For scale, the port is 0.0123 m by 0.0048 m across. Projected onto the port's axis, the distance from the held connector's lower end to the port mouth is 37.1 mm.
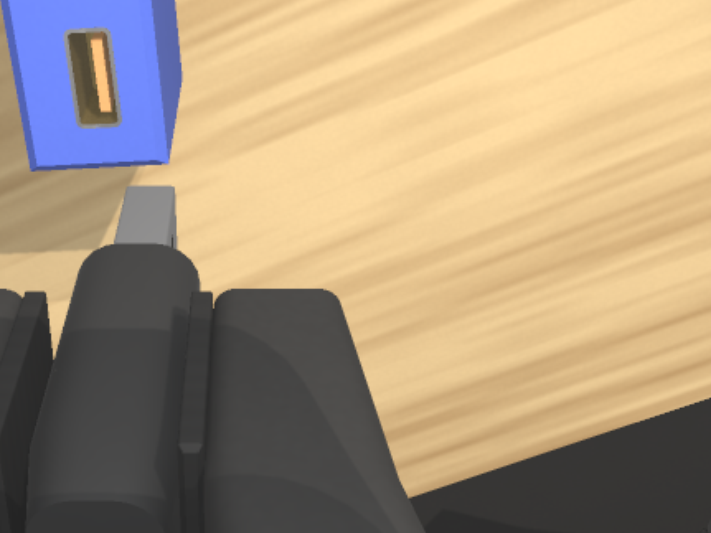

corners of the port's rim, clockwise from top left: (67, 33), (106, 31), (118, 122), (80, 124)
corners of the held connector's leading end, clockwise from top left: (126, 184), (175, 184), (179, 293), (133, 293)

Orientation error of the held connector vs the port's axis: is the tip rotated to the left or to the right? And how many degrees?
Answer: 0 deg

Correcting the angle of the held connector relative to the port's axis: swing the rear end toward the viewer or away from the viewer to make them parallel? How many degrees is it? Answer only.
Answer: 0 deg
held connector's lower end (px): (153, 240)

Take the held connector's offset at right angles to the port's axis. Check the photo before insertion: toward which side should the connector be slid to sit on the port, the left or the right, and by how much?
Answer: The left, 10.7 mm

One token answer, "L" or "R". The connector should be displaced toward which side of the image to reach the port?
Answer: L
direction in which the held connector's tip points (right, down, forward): [0.00, -0.47, 0.88]

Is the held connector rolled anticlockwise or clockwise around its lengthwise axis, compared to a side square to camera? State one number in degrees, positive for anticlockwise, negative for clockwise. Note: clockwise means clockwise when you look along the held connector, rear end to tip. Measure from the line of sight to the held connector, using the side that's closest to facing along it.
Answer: 11

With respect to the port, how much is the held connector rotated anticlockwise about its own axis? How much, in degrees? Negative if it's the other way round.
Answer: -3

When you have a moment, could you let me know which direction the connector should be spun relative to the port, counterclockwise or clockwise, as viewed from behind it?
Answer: Counterclockwise
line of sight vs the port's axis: 23 deg
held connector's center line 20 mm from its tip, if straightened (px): (131, 372)
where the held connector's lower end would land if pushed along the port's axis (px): (178, 92)
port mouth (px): (93, 79)
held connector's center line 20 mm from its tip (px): (132, 372)
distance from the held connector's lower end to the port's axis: 10.8 mm
